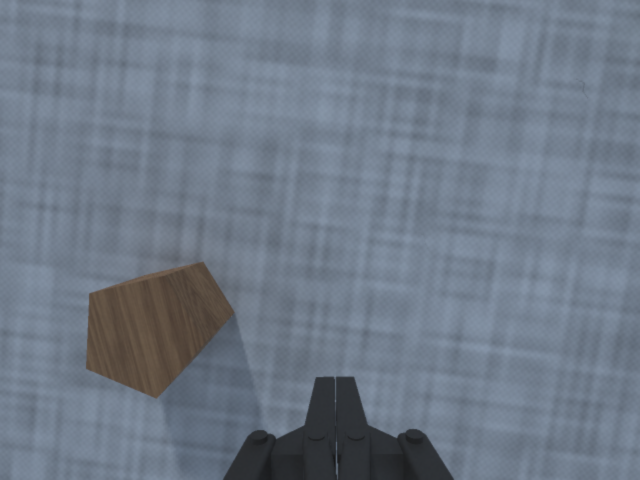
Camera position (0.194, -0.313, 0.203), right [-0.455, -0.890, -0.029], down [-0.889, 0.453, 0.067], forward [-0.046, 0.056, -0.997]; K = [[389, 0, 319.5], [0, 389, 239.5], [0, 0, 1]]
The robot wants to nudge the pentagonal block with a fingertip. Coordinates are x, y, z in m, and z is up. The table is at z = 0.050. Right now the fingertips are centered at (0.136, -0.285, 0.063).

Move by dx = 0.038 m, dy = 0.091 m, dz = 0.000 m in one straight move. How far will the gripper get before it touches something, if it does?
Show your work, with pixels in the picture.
Path of the gripper's tip: (335, 388) to (76, 405)
Height above the table: 0.013 m to 0.013 m
Nothing is in the way.
Answer: All the way
